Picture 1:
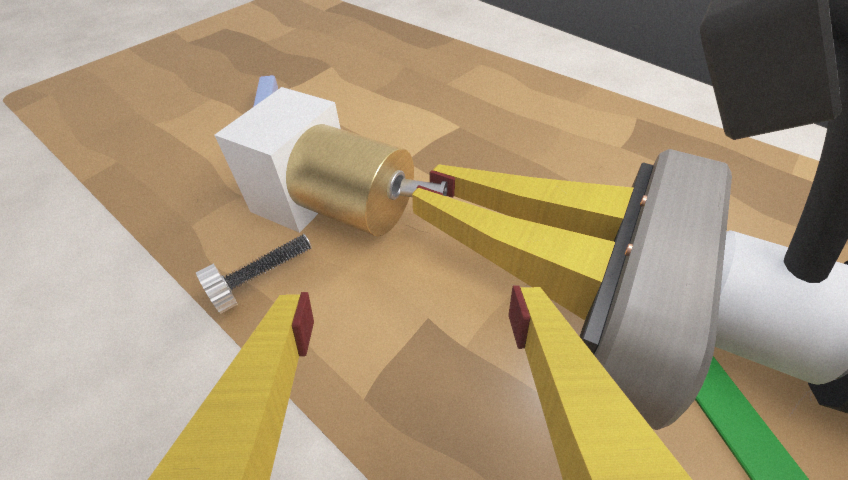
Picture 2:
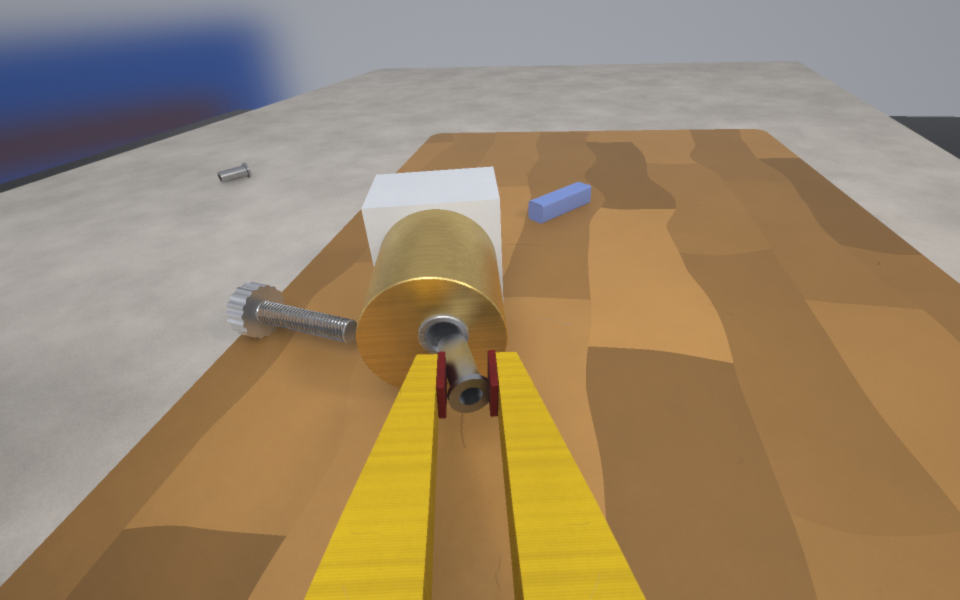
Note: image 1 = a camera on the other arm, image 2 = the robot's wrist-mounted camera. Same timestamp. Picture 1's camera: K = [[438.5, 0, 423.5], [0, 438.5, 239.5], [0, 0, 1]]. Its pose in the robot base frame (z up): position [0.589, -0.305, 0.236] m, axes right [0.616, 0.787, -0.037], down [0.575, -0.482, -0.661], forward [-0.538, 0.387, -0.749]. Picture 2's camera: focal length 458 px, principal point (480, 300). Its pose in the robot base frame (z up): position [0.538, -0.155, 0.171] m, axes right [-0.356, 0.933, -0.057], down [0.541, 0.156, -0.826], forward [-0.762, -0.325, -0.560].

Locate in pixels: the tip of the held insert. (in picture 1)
(402, 187)
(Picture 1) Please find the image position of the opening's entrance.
(397, 185)
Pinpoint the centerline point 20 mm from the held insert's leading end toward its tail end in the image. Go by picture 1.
(438, 192)
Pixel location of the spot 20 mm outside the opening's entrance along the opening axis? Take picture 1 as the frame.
(431, 197)
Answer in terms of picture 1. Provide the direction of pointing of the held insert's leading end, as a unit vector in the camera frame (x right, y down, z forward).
[-0.96, -0.17, 0.21]
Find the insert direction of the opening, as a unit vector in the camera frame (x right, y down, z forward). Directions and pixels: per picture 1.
[-0.88, -0.34, 0.34]
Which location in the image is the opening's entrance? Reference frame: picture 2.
(443, 337)
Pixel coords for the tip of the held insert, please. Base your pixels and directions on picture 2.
(452, 345)
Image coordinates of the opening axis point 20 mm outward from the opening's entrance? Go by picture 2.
(441, 381)
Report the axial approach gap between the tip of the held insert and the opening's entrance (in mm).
1.2 mm
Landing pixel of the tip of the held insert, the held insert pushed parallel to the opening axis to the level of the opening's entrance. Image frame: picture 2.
(452, 342)
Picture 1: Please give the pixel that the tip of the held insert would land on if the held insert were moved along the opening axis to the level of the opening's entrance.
(400, 186)
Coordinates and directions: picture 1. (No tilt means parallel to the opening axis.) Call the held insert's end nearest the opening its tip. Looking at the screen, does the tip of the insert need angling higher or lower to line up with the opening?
Higher
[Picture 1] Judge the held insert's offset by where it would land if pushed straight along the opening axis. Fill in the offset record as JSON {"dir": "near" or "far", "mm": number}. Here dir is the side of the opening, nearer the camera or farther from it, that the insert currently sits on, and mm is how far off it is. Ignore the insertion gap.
{"dir": "far", "mm": 3.5}
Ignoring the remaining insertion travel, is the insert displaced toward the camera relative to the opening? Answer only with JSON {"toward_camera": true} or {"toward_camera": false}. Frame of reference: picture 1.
{"toward_camera": false}
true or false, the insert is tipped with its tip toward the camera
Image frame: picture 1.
true
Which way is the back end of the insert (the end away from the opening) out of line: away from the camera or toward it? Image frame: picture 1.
Away from the camera
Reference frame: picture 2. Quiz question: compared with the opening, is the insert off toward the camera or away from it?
Away from it
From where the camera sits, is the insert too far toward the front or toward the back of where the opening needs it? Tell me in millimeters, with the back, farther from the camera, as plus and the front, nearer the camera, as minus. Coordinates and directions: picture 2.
+2.2 mm
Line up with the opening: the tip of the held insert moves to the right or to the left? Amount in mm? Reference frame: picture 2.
left, 2.7 mm
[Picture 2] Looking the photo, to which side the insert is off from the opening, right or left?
Right
